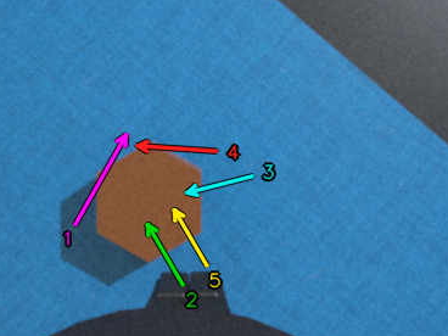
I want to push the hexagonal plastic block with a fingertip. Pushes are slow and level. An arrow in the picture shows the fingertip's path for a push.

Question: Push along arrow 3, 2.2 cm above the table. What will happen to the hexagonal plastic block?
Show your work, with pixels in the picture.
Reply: The push goes from [252, 176] to [187, 192].
In the picture, it goes mostly left.
The center of mass is at [151, 199].
The push's line passes through the center of mass.
Pushing left, through the center of mass, slides it with almost no turn.
Answer: It slides along with almost no turn.
